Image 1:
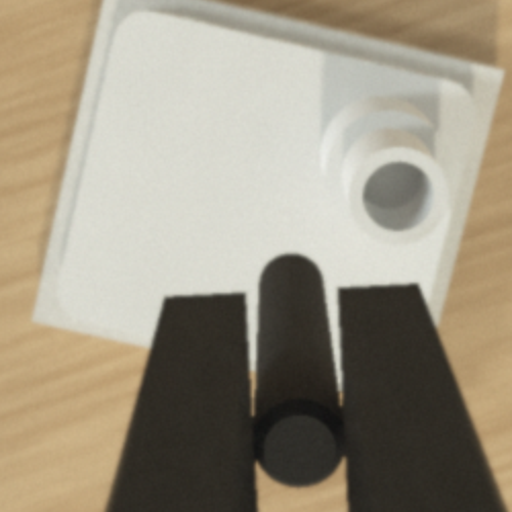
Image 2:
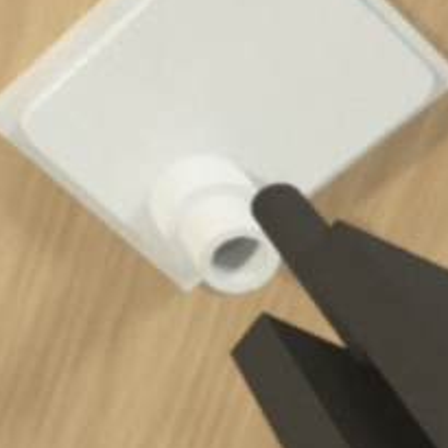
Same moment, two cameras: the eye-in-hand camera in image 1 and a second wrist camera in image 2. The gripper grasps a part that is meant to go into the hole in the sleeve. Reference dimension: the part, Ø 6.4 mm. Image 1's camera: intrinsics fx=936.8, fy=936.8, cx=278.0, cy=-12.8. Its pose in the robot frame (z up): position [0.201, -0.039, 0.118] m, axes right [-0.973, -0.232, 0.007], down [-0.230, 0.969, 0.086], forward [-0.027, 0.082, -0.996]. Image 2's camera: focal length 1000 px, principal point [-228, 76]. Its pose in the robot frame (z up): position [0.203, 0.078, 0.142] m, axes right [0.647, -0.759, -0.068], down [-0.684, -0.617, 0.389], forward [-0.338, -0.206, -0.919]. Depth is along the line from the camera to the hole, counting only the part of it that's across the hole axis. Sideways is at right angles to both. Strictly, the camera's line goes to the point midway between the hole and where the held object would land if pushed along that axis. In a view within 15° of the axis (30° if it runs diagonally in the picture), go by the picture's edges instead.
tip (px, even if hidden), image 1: [291, 281]
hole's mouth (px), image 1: [398, 196]
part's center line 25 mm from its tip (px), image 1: [298, 421]
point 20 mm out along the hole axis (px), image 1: [430, 270]
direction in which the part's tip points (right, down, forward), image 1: [-0.01, -0.09, 1.00]
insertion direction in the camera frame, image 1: [-0.01, -0.09, 1.00]
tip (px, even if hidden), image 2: [274, 202]
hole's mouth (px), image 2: [239, 260]
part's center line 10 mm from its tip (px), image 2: [308, 246]
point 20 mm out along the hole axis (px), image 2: [301, 355]
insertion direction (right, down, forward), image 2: [0.07, -0.39, 0.92]
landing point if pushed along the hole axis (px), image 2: [253, 175]
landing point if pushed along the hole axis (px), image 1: [289, 255]

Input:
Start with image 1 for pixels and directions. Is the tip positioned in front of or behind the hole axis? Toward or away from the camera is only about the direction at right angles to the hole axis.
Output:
behind

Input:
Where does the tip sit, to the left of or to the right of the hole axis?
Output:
left

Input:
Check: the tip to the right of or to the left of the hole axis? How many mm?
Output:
left, 12.4 mm

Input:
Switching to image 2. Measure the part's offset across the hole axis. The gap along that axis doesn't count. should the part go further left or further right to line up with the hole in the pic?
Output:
further left

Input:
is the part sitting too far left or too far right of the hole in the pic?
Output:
too far right
